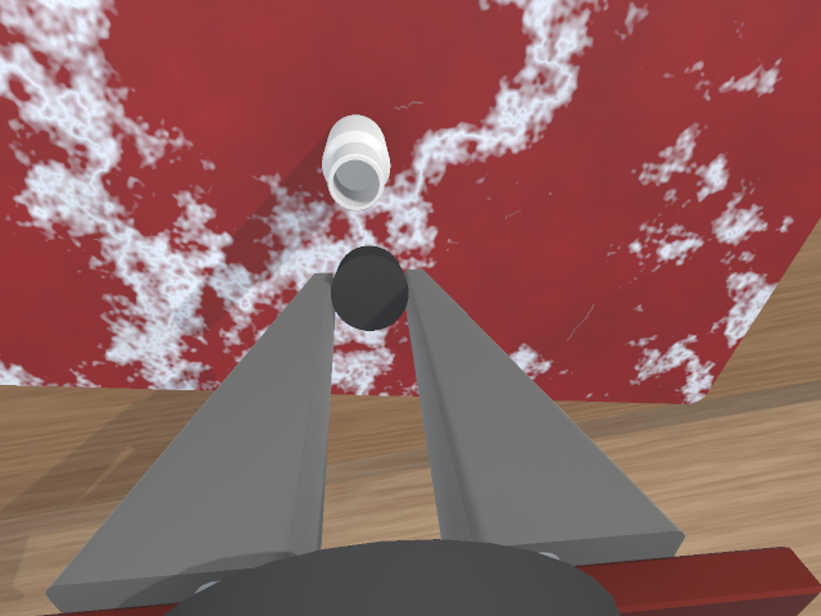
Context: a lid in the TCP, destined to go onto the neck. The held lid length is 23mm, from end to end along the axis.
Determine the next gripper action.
Tilt the lid's rear end 17 degrees away from the viewer, pivoting on its leading end. Move the lid 4 mm to the left and 31 mm toward the viewer. Then guide it straight on.
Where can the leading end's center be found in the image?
(369, 279)
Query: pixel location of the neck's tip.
(356, 183)
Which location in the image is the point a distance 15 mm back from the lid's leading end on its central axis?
(369, 288)
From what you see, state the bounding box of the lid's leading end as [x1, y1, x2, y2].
[336, 245, 402, 311]
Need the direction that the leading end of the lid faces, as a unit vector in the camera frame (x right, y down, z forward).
[-0.08, -0.27, 0.96]
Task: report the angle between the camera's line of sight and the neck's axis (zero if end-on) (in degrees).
16
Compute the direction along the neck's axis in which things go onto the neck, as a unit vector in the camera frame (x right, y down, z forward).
[-0.09, -0.54, 0.84]
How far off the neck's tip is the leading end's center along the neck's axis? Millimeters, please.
8 mm
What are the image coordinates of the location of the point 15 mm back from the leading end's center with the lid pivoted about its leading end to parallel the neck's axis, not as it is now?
(370, 300)
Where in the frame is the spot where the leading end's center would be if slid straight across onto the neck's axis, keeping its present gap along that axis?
(356, 191)
